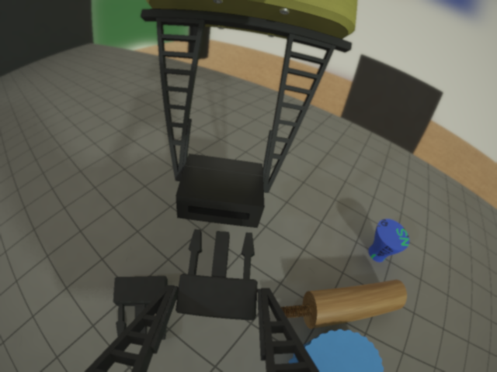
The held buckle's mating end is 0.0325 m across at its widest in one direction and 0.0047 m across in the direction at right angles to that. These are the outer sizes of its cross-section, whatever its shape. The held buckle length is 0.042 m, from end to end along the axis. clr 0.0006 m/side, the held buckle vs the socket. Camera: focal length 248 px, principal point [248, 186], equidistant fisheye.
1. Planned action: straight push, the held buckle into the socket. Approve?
No. Tilt the held buckle's back end 15° toward the camera, pivoting on its leading end. Roll it 10° clockwise, as seen from its back end. Move the held buckle 3.4 mm left and 0.8 mm away from the camera. Then push it straight in.
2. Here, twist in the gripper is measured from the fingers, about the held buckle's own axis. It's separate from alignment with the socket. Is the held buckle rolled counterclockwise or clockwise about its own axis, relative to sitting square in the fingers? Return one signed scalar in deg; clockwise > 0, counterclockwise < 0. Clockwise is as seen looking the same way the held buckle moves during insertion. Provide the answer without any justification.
-1
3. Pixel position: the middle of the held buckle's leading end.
[223, 232]
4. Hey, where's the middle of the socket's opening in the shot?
[218, 212]
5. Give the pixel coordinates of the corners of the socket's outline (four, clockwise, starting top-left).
[187, 205], [250, 213], [248, 220], [187, 212]
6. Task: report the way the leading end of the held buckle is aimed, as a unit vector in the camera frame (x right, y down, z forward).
[0.05, -0.85, 0.52]
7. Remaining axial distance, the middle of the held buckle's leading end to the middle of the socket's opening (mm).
13.2 mm
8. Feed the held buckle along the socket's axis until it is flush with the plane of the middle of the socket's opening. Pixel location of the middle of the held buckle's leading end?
[225, 212]
